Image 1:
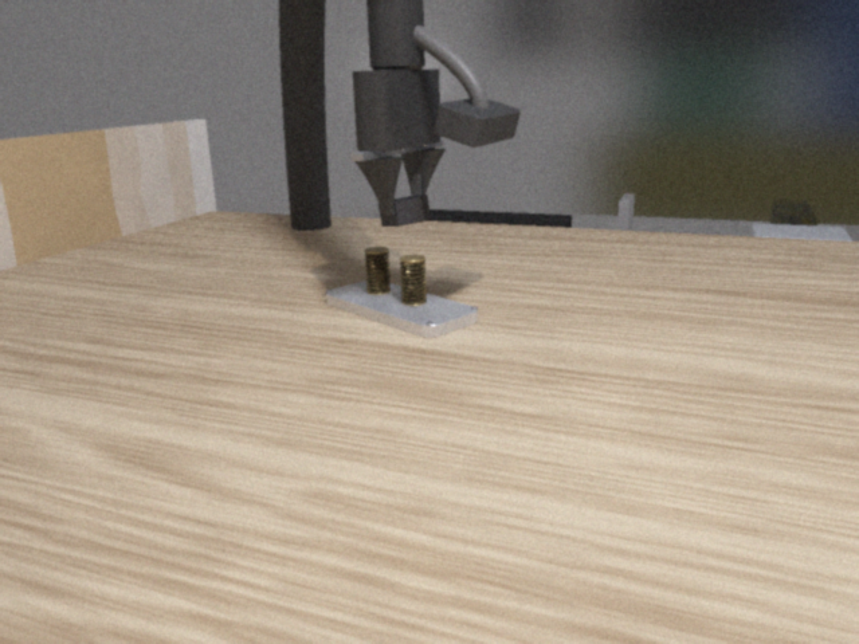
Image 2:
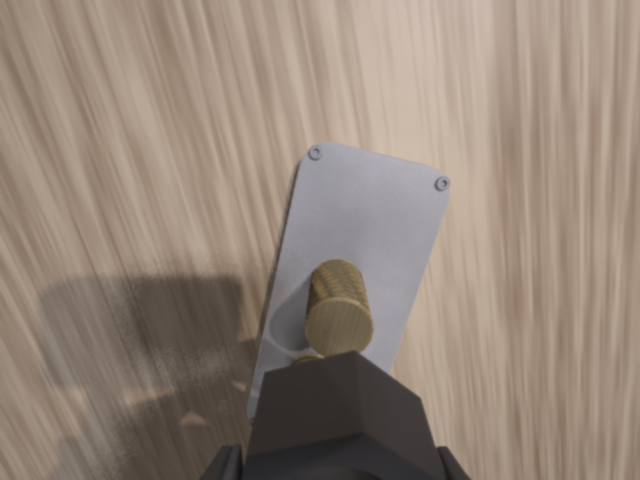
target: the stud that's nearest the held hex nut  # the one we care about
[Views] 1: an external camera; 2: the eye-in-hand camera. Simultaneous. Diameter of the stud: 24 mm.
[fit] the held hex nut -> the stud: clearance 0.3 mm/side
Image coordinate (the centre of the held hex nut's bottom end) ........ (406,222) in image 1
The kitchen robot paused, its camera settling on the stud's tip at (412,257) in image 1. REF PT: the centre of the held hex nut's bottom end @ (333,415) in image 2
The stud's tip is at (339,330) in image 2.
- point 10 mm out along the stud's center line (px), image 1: (412,246)
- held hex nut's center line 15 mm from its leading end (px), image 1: (403,205)
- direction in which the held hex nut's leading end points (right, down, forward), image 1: [0.16, 0.96, 0.24]
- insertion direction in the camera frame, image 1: [0.03, 0.95, 0.32]
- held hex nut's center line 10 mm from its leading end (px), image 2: (334,454)
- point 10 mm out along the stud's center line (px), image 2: (340,348)
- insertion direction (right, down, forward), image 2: [0.03, -0.27, 0.96]
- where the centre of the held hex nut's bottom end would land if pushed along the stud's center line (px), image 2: (332,347)
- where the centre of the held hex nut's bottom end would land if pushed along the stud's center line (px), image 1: (407,256)

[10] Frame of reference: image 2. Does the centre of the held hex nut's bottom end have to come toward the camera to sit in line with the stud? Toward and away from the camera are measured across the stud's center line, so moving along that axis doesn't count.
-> yes

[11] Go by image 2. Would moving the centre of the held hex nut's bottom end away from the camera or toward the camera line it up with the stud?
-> toward

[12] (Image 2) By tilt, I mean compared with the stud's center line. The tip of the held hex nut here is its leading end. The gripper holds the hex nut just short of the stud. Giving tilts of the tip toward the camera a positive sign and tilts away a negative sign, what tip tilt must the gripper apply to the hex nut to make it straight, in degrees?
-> -9°

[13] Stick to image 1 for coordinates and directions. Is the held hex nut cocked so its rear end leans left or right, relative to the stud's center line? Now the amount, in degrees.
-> 7° left

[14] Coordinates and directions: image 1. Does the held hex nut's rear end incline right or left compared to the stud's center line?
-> left
